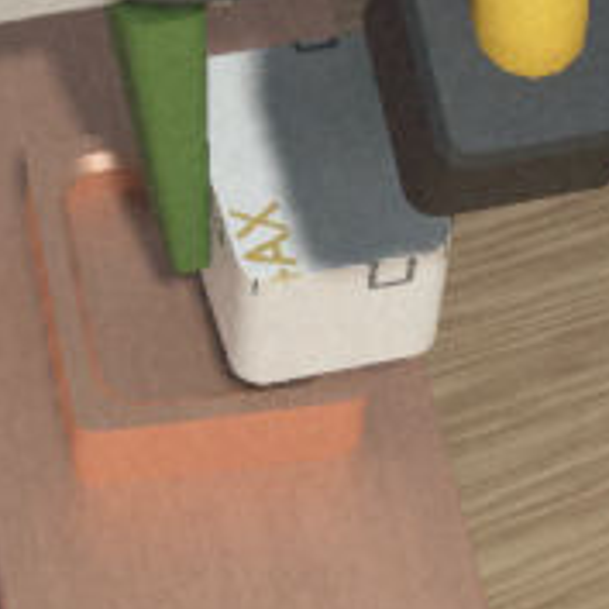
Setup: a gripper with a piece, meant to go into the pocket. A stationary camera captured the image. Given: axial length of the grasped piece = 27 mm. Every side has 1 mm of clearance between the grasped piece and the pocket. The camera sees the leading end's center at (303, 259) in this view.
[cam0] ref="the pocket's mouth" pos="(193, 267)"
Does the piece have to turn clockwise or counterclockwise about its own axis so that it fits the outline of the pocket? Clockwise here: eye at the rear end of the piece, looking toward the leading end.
Clockwise
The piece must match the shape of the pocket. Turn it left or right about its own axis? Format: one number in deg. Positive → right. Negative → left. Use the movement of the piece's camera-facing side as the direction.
-4
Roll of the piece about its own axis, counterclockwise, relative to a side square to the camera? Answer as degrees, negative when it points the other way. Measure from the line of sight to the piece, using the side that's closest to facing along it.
20
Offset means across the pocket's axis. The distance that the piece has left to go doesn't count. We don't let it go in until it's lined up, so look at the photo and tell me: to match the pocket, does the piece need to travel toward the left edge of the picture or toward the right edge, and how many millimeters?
Toward the left edge, 18.0 mm
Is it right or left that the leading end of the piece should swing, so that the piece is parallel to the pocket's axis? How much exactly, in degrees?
Left, 1°
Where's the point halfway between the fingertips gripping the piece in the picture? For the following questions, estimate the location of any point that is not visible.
(305, 227)
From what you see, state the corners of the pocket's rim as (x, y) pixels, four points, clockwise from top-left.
(62, 167), (273, 143), (329, 373), (108, 400)
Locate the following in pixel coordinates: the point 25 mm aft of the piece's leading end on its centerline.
(313, 162)
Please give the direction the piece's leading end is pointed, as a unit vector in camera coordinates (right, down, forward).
[-0.01, 0.55, 0.83]
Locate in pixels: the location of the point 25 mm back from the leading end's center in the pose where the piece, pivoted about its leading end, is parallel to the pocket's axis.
(315, 164)
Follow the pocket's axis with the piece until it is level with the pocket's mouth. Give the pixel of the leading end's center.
(301, 272)
